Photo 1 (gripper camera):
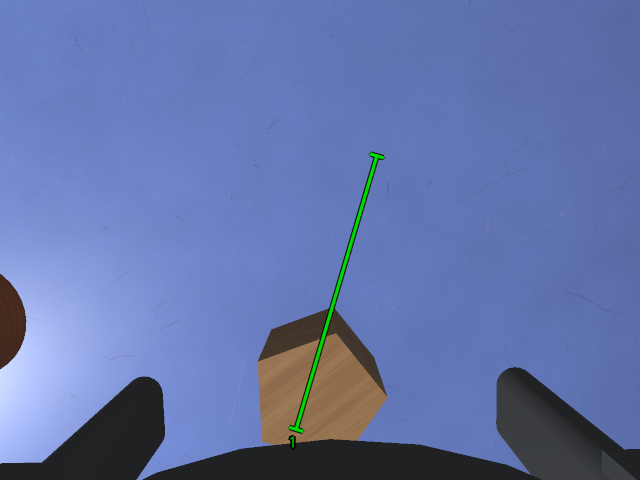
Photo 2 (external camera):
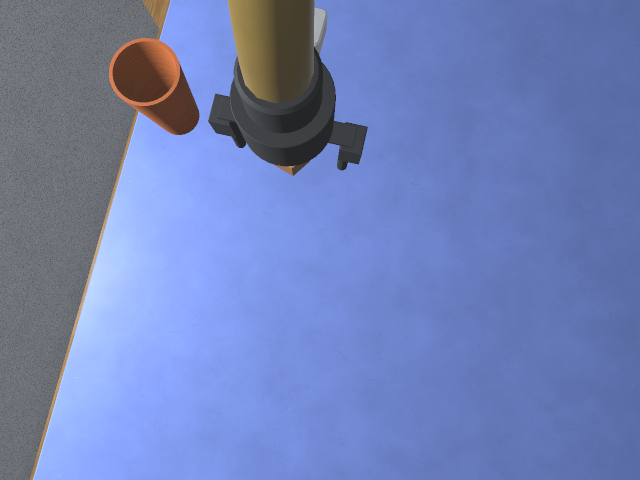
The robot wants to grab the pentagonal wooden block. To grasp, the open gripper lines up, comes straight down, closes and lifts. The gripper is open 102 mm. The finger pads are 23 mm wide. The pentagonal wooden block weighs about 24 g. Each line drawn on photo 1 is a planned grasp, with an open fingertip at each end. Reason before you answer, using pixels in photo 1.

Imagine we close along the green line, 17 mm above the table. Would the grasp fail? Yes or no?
Open fingertips: [296, 429] and [376, 155]
Way in: clear.
The fingers overlap it by 17 mm from their tips.
Width at the pads: 40 mm
Once gripped, the pads press on it head-on.
Weight: about 24 g
Center of mass: [317, 377], 2 mm horizontally from the middle of where it's gripped
The pads can hold that.
Answer: No
